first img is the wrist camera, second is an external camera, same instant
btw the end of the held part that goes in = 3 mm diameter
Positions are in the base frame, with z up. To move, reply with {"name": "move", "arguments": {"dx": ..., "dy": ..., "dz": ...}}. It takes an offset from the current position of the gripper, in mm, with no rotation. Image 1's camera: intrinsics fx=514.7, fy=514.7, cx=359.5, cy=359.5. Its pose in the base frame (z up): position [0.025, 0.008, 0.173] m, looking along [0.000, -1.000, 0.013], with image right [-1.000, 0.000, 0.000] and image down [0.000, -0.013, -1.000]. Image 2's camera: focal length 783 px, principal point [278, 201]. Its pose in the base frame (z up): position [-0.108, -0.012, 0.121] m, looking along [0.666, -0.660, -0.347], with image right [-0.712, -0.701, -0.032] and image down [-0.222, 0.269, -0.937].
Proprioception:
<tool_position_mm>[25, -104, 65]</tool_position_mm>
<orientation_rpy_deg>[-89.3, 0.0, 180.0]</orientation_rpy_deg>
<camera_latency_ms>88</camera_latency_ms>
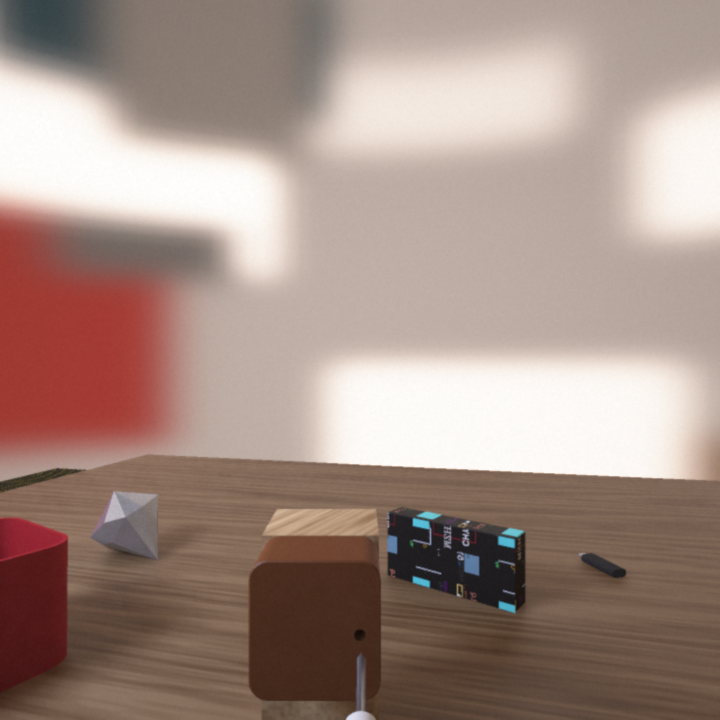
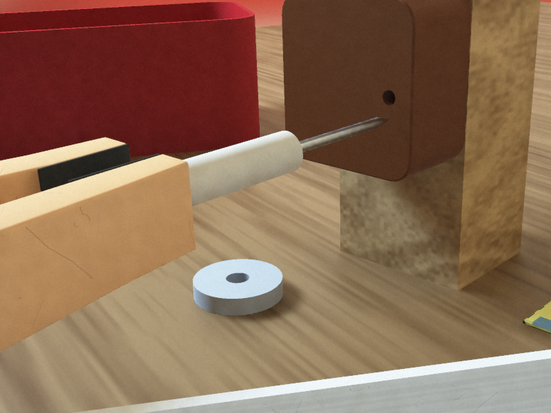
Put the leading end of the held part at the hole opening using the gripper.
{"name": "move", "arguments": {"dx": 1, "dy": -1, "dz": 6}}
